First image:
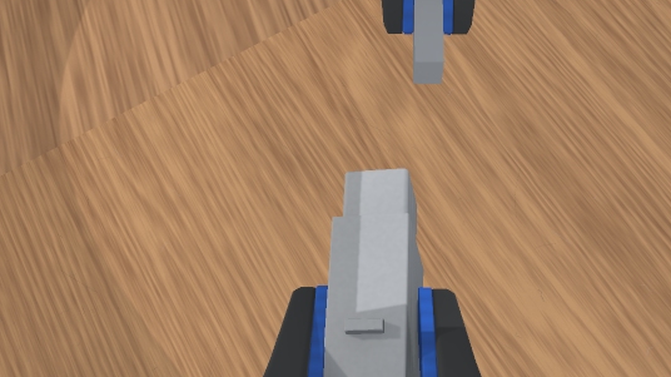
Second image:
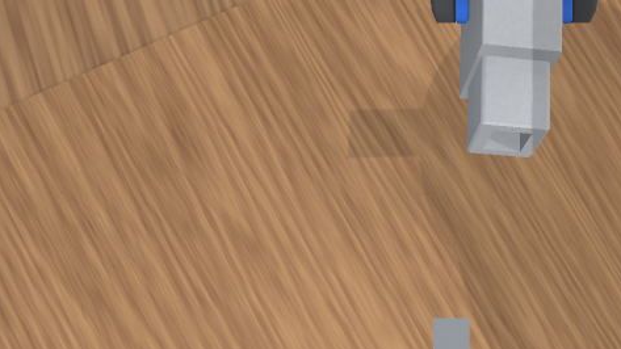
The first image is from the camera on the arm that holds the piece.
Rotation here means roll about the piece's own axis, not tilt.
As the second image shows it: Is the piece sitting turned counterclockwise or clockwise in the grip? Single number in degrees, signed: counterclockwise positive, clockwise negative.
-10
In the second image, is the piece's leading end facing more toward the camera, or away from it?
toward
